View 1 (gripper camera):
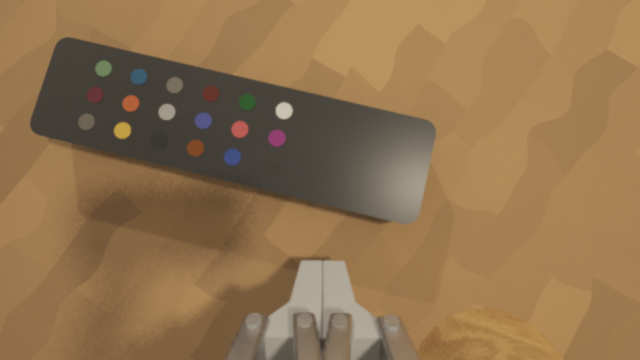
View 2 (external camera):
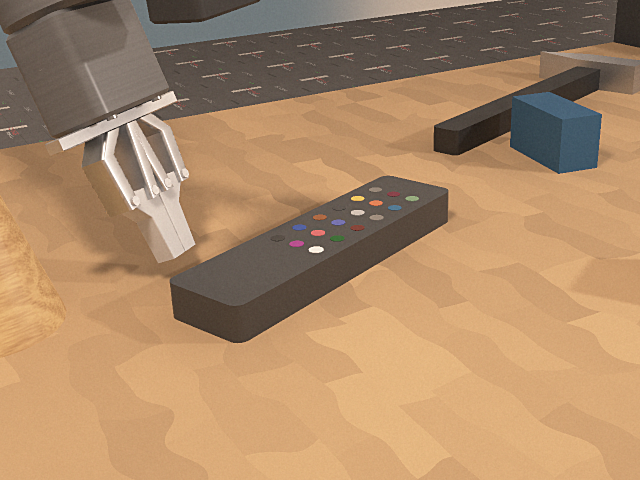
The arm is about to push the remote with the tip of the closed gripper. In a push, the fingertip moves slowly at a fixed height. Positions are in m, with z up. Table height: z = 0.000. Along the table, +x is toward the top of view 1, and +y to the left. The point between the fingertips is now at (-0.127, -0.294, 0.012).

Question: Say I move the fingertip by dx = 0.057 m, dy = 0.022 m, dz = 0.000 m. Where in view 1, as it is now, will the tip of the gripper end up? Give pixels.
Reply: (272, 138)

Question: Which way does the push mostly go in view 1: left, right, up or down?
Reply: up

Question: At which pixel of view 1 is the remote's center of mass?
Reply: (237, 132)

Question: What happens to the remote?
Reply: It slides, and turns counterclockwise by about 15° (seen from above).

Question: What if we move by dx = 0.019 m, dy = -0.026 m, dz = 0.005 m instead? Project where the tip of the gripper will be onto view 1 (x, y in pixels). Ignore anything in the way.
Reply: (385, 227)
